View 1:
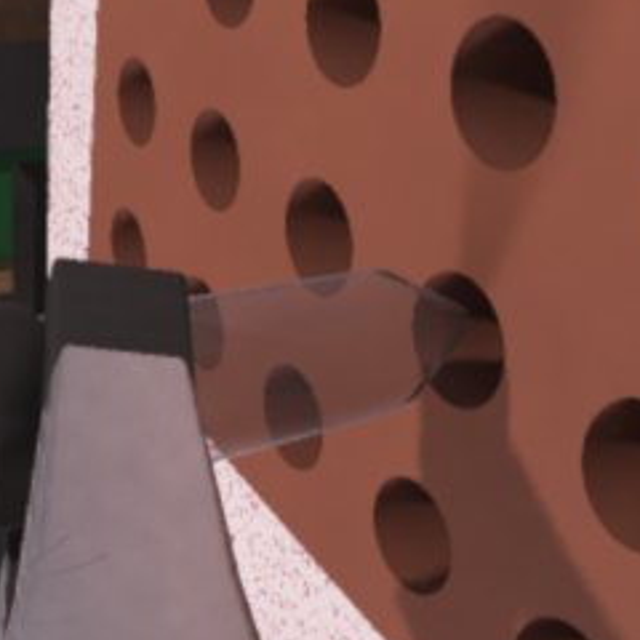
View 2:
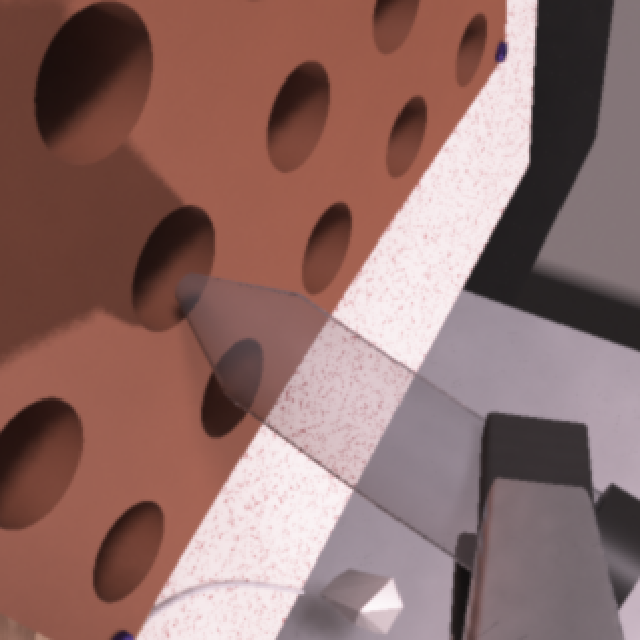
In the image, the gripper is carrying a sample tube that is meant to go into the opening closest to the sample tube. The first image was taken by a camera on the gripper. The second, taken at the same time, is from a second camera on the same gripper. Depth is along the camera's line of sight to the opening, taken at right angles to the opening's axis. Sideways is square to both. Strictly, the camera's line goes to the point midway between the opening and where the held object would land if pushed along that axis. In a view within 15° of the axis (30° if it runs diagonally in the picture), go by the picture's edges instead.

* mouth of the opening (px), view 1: [456, 340]
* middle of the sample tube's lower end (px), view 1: [457, 320]
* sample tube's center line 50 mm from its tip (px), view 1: [201, 379]
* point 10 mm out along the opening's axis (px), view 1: [405, 355]
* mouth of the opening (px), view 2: [175, 269]
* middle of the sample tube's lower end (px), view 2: [185, 285]
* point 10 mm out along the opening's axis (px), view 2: [222, 289]
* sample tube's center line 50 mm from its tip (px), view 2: [426, 459]
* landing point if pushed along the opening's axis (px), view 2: [181, 284]
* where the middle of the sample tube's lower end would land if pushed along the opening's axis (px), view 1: [461, 319]
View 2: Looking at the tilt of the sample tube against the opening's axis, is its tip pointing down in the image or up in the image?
up
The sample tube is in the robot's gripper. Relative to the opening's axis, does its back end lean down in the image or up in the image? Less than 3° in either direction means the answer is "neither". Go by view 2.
down
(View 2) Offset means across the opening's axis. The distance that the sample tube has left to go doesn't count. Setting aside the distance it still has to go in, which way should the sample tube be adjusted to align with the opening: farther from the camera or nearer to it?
Nearer
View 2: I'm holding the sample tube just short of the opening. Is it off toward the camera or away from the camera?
It's off away from the camera.
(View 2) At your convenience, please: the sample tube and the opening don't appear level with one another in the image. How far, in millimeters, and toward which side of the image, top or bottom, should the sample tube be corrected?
Toward the top, 1.8 mm
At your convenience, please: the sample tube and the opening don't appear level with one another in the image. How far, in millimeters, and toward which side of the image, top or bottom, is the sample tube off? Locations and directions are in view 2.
Toward the bottom, 1.8 mm
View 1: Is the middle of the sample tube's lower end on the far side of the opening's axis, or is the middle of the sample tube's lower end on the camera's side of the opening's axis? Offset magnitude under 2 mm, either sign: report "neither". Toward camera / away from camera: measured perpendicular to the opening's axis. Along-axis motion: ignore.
camera's side
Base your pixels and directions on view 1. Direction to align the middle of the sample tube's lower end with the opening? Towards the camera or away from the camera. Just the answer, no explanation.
away
